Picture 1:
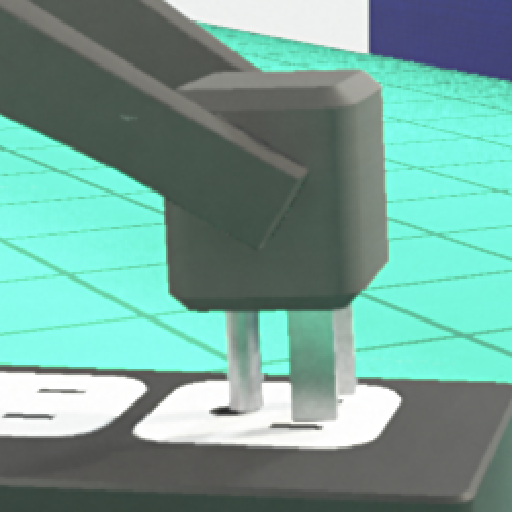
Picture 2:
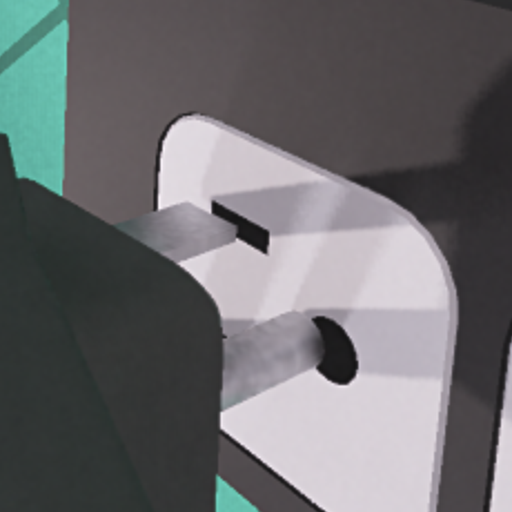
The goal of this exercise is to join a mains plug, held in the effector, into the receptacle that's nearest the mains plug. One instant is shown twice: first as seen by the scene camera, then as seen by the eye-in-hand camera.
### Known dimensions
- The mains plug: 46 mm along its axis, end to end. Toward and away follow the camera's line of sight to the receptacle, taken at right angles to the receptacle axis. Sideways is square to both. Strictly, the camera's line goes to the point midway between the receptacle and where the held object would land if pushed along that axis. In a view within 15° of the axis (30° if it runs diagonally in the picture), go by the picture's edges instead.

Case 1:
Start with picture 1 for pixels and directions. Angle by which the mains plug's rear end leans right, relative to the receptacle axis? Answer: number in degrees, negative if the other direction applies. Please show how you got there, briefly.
Tip at (288, 408)
30 mm back along its center line: (278, 194)
If it were straight, that would be at (288, 194)
The difference has a component of 9.8 px left
At about 7.4 px/mm, that's 9.8 / 7.4 = 1.3 mm
Its rear end leans asin(1.3 / 30) = 2° that way, so its tip points right
Answer: -2

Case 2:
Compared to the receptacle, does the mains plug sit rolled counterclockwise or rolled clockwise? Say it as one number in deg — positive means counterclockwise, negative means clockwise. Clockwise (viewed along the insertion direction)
1

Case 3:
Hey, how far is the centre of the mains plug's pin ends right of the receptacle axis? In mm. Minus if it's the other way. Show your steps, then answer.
Tip at (288, 408), receptacle at (270, 411)
Gap along the axis ≈ 0.5 mm
Pushed straight in, it lands at (288, 412)
Its miss has a component of 17.8 px right
Scale that way ≈ 7.32 px/mm
Offset = 17.8 / 7.32 = 2.4 mm
Answer: 2.4

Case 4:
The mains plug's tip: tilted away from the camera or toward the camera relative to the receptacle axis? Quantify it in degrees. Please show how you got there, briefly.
If it were straight, the mains plug would be seen about 74° from end-on
It's seen about 75° from end-on
Its rear end leans 75 - 74 = 1° away from the camera, so its tip points toward the camera
Answer: Toward, 1°
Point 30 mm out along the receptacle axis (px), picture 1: (270, 197)
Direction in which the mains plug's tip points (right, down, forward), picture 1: [0.03, 0.99, 0.10]
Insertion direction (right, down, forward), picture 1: [-0.01, 1.00, 0.10]
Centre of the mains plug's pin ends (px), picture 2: (252, 306)
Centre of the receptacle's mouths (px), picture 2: (277, 316)
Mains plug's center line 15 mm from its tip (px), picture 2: (129, 357)
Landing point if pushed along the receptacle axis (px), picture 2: (256, 304)
